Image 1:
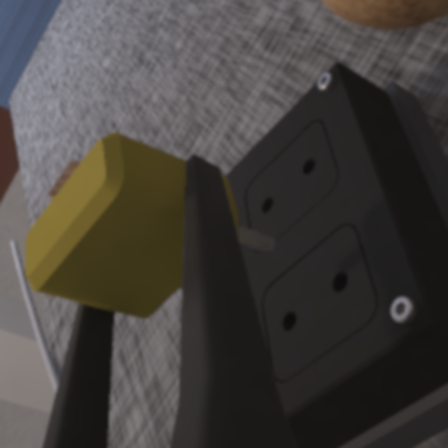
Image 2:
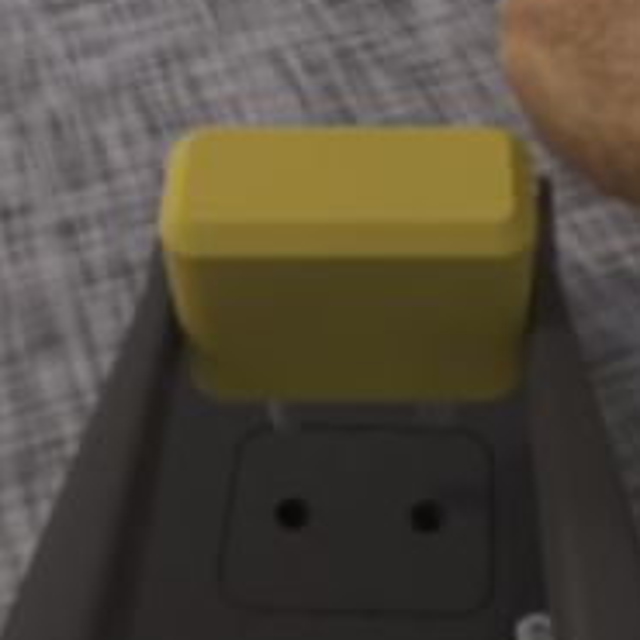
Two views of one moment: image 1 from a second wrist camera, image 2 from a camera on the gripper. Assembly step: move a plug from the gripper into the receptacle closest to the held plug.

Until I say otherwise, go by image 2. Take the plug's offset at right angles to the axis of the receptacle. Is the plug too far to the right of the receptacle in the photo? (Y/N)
Y

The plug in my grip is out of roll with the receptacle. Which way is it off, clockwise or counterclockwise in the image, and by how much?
Counterclockwise, by 2°.

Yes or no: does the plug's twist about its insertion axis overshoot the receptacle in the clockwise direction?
No

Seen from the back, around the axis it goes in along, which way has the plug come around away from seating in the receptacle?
Counterclockwise

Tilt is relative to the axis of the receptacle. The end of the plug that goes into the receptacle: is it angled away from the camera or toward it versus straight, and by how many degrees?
Away from the camera, 7°
